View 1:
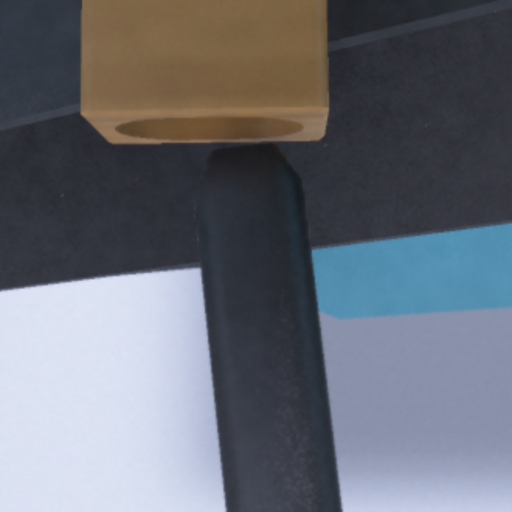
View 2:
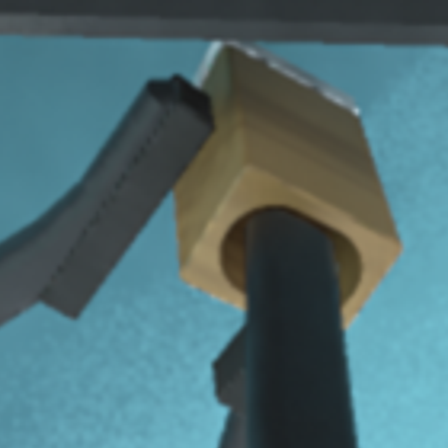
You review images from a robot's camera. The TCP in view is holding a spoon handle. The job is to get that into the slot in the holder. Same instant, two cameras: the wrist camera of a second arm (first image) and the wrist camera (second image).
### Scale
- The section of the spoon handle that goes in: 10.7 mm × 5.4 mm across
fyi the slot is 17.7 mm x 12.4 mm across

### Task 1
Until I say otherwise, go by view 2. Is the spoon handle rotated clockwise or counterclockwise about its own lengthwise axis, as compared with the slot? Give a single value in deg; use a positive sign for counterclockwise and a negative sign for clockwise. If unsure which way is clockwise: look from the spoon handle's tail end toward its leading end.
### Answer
4.1
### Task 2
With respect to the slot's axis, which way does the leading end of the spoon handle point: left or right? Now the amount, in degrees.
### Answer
Right, 3.4 degrees
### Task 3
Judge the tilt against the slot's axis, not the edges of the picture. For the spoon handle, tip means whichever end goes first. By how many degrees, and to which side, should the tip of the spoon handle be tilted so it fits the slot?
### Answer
3.4° to the left
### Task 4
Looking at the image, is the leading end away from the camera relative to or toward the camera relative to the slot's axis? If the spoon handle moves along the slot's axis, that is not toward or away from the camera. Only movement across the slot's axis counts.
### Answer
Toward
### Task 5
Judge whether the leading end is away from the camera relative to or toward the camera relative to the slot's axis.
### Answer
Toward
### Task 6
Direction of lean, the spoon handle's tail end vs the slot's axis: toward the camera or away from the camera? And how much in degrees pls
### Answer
Toward, 4.8 degrees
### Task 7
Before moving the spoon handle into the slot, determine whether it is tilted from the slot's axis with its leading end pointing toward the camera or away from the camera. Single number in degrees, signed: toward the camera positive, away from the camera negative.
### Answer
-4.8
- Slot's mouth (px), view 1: (209, 129)
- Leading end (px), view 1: (243, 148)
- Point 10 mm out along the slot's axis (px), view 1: (209, 235)
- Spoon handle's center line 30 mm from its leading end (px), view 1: (278, 466)
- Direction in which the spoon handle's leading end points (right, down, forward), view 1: [-0.10, -0.98, 0.15]
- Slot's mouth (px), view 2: (291, 263)
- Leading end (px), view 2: (289, 229)
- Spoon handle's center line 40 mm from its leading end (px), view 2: (300, 412)
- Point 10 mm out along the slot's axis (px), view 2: (300, 308)
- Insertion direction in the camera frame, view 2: [-0.06, -0.67, 0.74]
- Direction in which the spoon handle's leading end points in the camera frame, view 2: [0.01, -0.62, 0.79]
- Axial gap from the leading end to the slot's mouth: 0.1 cm
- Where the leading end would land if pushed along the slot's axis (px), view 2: (288, 224)
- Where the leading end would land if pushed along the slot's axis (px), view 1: (243, 135)
